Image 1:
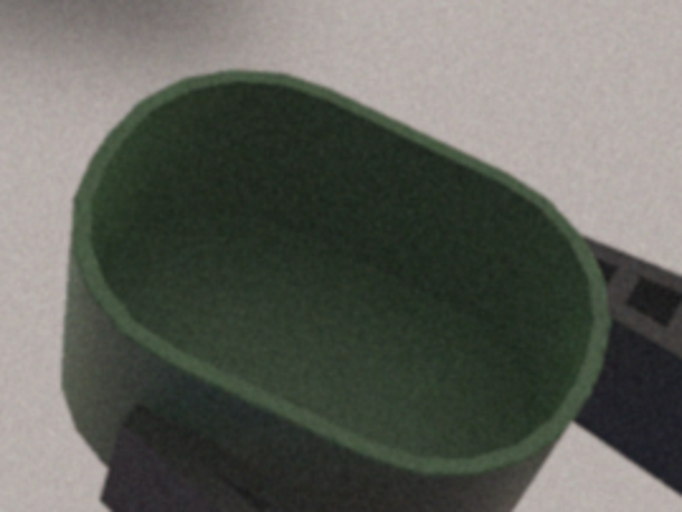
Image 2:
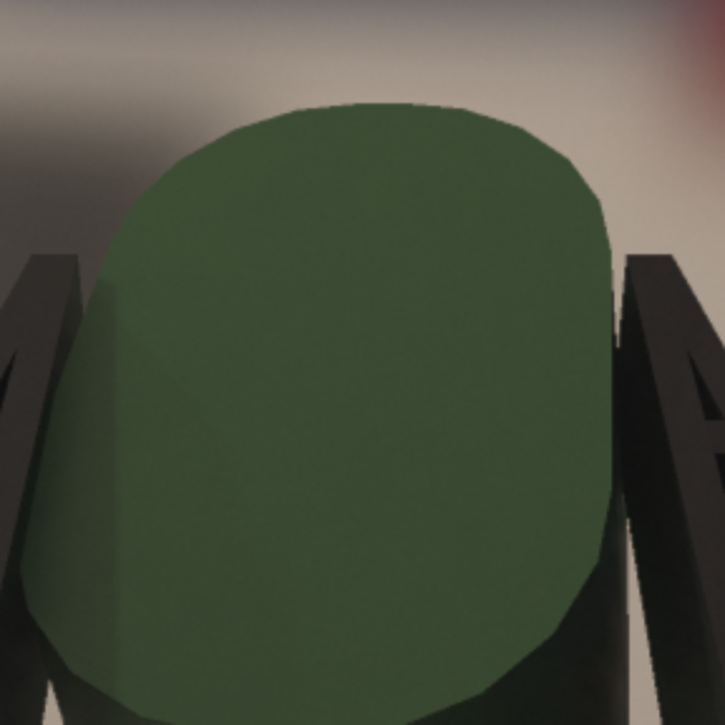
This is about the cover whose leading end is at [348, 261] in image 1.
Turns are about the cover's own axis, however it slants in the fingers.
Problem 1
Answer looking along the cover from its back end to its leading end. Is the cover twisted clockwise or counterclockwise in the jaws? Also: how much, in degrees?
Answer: clockwise, 8 degrees
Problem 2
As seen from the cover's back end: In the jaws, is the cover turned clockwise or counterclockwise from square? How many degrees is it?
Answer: clockwise, 8 degrees
